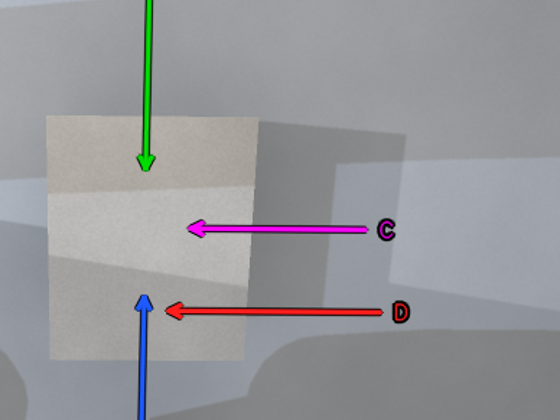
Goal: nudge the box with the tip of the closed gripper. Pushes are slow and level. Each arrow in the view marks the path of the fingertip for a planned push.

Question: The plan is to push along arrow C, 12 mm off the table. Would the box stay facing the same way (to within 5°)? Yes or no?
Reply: Yes
